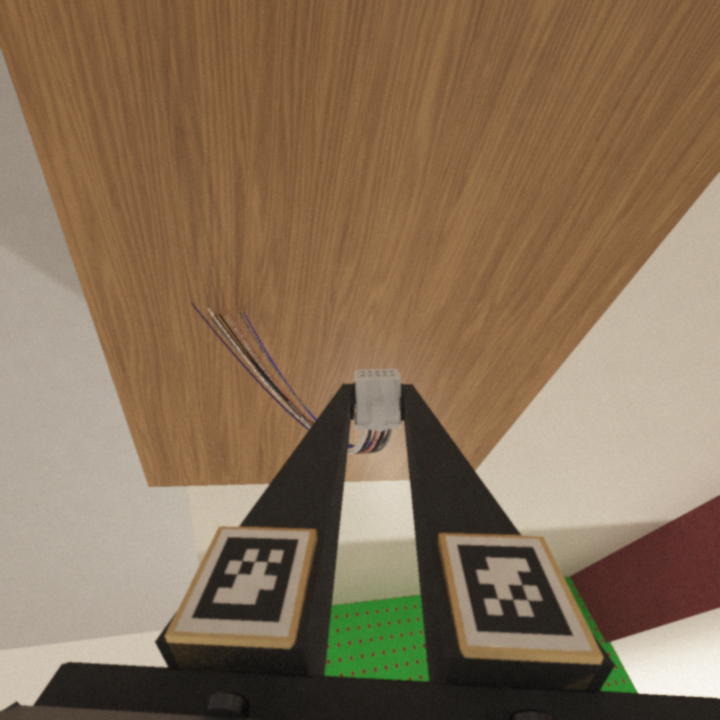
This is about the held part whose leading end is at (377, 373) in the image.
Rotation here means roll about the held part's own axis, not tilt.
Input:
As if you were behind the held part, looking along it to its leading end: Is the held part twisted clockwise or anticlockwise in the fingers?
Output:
clockwise
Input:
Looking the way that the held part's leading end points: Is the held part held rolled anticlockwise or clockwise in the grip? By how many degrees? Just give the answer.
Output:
clockwise, 4°
